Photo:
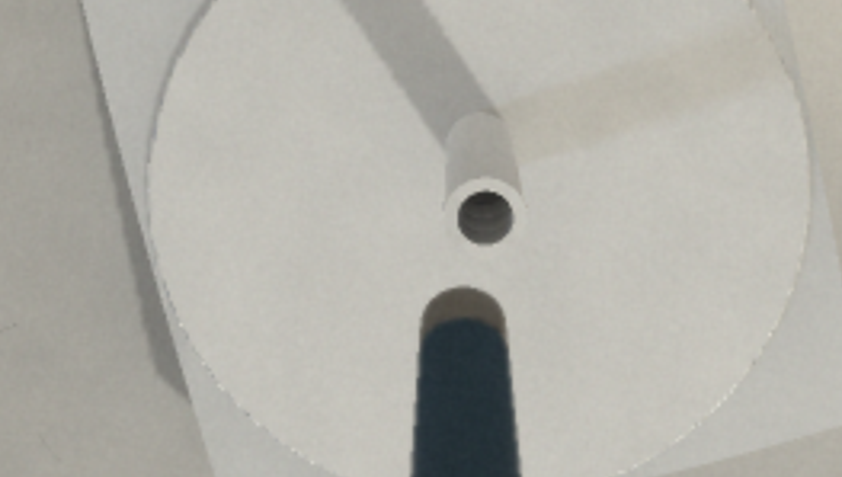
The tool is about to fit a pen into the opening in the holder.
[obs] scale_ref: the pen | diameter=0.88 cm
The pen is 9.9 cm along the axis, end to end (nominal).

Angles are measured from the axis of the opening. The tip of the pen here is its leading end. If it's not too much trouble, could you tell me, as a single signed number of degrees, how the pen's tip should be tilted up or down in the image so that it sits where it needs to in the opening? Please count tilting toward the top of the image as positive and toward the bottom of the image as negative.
-2°

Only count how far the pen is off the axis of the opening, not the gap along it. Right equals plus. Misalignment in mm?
-3.9 mm

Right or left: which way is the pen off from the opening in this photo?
It's off to the left.

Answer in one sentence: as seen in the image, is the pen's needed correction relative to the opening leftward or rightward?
Its needed correction is rightward.

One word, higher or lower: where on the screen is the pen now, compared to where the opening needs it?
higher

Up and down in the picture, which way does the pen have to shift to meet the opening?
Down

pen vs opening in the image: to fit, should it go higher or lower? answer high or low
low
